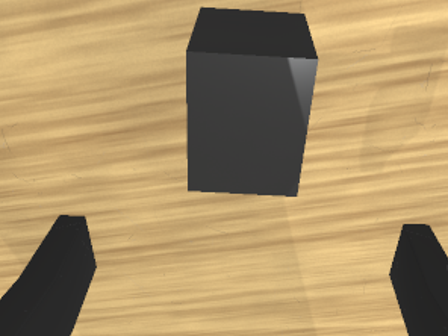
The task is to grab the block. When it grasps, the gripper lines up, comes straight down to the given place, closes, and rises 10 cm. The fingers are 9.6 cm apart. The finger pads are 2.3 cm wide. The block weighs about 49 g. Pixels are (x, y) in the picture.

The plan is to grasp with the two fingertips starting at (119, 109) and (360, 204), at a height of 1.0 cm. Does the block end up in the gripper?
No.
